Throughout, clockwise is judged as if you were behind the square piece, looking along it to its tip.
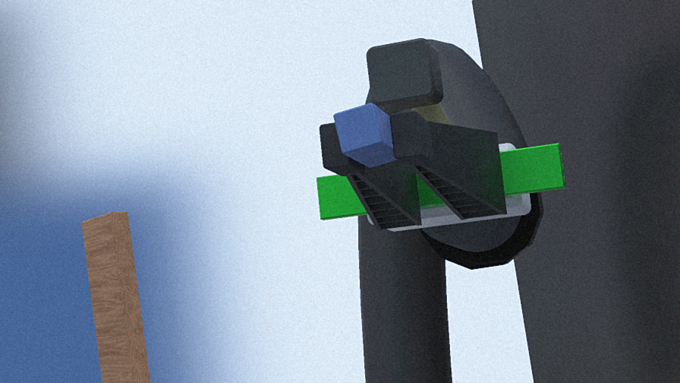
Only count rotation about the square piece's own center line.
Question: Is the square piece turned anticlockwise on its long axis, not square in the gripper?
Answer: no
